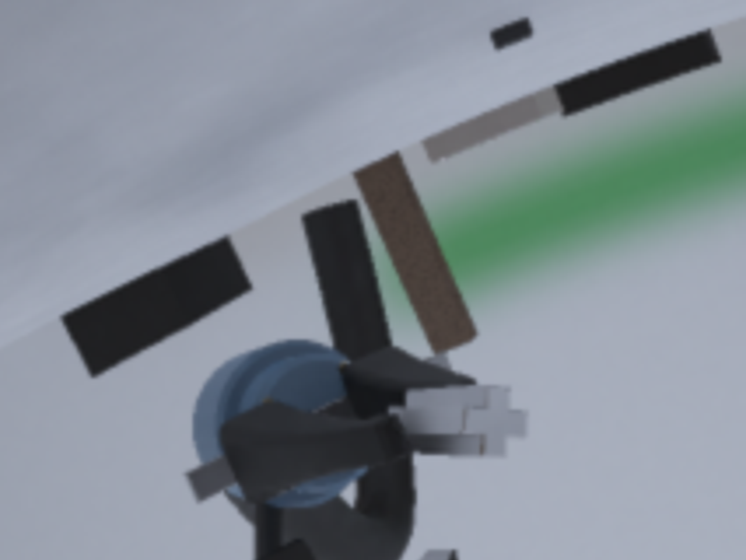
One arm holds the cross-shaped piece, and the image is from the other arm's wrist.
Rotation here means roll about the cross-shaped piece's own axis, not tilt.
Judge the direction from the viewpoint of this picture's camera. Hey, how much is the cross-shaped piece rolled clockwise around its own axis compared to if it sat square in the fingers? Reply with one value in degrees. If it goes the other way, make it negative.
28

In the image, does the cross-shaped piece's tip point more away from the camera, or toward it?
Toward
